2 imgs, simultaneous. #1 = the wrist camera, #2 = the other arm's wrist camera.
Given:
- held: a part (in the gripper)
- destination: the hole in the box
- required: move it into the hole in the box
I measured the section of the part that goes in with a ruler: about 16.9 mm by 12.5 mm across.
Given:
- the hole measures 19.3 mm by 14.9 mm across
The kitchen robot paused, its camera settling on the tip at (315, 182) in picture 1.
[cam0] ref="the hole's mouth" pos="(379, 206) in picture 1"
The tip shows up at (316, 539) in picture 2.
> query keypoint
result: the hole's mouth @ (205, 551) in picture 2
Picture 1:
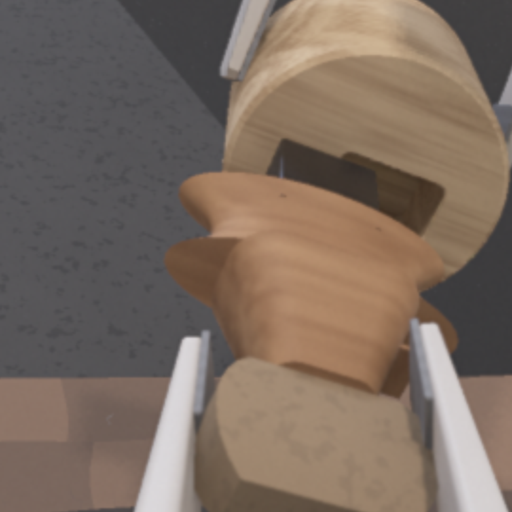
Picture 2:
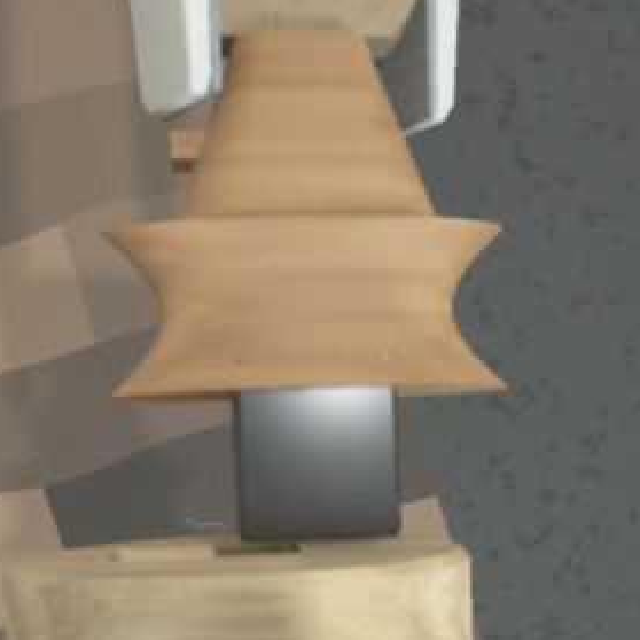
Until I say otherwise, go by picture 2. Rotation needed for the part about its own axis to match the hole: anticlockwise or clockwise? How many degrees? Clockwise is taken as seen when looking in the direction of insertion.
0°

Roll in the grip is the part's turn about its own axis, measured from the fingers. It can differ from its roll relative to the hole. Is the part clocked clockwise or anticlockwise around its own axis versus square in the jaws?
Clockwise

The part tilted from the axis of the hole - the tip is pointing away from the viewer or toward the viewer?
Toward

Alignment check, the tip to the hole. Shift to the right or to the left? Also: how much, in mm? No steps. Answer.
Left, 12.1 mm

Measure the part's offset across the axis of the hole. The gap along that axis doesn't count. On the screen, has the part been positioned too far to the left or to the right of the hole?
It has been positioned too far to the right.

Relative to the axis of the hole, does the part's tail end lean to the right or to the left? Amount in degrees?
0°
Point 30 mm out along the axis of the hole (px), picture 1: (396, 304)
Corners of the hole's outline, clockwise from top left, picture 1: (344, 151), (448, 189), (411, 259), (310, 224)
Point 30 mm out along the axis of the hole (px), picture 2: (193, 270)
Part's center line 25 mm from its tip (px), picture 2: (307, 308)
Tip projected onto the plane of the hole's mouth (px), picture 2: (316, 546)
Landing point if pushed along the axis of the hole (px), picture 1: (315, 180)

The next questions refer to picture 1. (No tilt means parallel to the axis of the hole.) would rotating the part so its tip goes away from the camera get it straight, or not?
yes

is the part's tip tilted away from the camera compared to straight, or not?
no

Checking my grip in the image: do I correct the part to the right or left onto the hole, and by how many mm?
Right, 10.2 mm
